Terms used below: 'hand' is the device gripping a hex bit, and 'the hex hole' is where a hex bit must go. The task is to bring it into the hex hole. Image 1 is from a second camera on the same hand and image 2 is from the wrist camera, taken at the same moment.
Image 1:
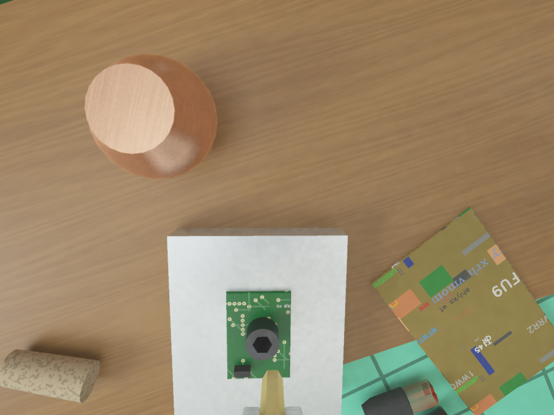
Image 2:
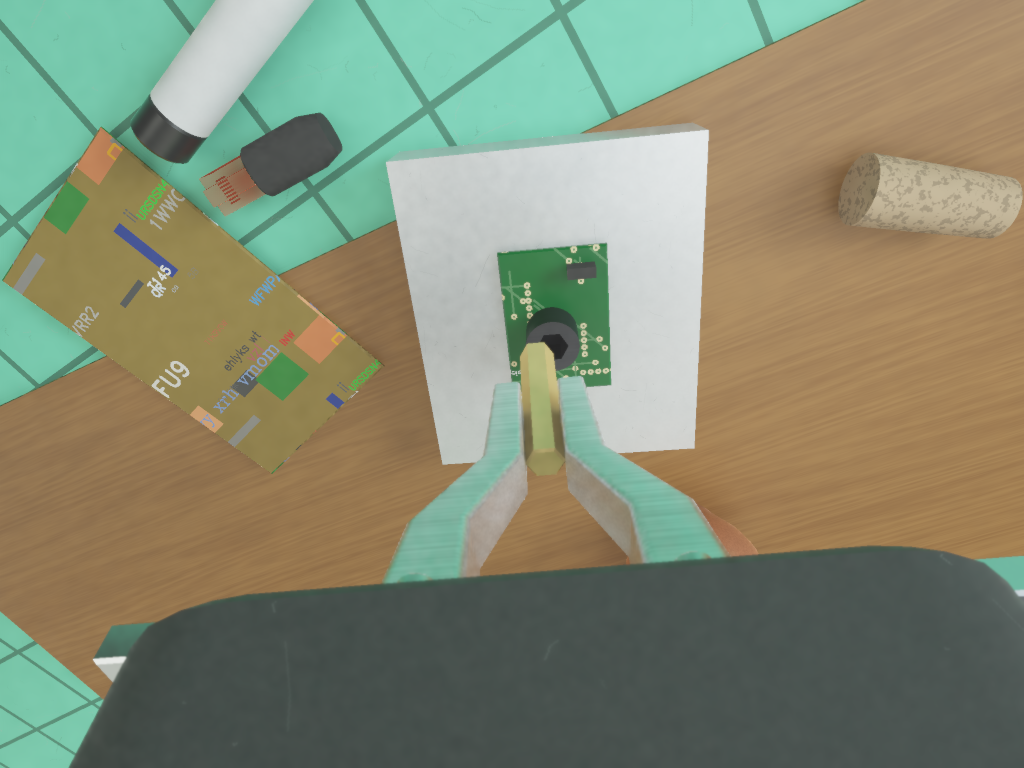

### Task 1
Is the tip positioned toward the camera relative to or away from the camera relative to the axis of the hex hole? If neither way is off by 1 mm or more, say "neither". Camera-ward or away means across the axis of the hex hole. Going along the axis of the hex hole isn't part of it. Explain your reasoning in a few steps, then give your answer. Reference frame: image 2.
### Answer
Image 2: tip at (536, 354), hex hole at (552, 347)
Image 1: tip at (272, 378), hex hole at (262, 344)
Let g be the gap along the axis, d the offset away from image 2's camera, and s the offset to the right in image 2
s ≈ -4.3 mm
In image 2 it looks 1.5 mm out along the axis: 0.42 g + 0.91 d + 0.03 s = 1.5
In image 1 it looks 12.5 mm out along the axis: 0.51 g - 0.86 d - 0.04 s = 12.5
Solving: g = 15.3 mm, d = -5.3 mm
Answer: Toward

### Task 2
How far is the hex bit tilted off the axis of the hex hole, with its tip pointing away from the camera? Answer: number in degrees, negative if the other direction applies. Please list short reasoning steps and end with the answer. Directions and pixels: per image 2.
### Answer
If it were straight, the hex bit would be seen about 26° from end-on
It's seen about 34° from end-on
Its tail end leans 34 - 26 = 8° away from the camera, so its tip points toward the camera
Answer: -8

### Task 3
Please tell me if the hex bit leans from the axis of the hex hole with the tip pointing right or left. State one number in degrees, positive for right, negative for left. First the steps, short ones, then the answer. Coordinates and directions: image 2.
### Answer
Tip at (536, 354)
30 mm back along its center line: (543, 432)
If it were straight, that would be at (536, 416)
The difference has a component of 5.6 px right
At about 4.78 px/mm, that's 5.6 / 4.78 = 1.2 mm
Its tail end leans asin(1.2 / 30) = 2° that way, so its tip points left
Answer: -2

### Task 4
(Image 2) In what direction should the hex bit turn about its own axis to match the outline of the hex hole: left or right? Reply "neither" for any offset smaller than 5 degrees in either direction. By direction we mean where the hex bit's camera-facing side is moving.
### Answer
neither

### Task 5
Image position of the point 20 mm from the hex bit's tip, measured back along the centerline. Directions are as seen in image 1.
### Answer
(272, 409)

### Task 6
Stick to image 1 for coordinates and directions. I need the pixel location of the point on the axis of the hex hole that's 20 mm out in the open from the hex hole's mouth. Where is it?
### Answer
(262, 373)

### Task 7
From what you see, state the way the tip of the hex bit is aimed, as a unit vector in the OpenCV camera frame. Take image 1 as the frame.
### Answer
[-0.02, 0.00, 1.00]

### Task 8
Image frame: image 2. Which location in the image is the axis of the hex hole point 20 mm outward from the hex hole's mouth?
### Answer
(554, 381)

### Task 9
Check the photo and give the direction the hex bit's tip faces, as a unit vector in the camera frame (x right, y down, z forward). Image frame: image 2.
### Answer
[-0.02, -0.59, 0.81]

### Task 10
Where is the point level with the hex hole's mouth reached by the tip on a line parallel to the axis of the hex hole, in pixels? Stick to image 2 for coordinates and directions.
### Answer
(536, 329)

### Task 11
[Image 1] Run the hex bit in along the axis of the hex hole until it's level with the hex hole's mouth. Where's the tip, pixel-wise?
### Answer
(271, 356)
